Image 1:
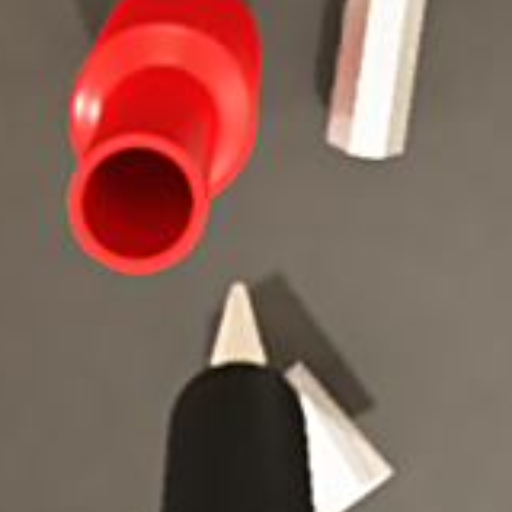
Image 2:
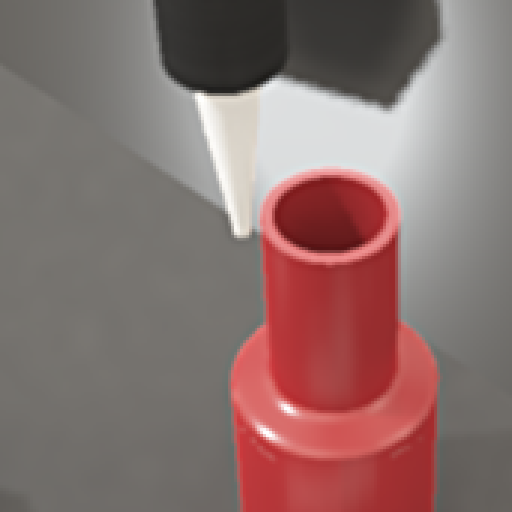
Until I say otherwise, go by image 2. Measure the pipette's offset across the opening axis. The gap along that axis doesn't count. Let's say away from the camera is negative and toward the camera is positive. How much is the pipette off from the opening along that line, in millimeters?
+13.3 mm
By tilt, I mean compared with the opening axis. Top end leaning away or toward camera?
toward
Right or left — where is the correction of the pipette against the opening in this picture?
Right
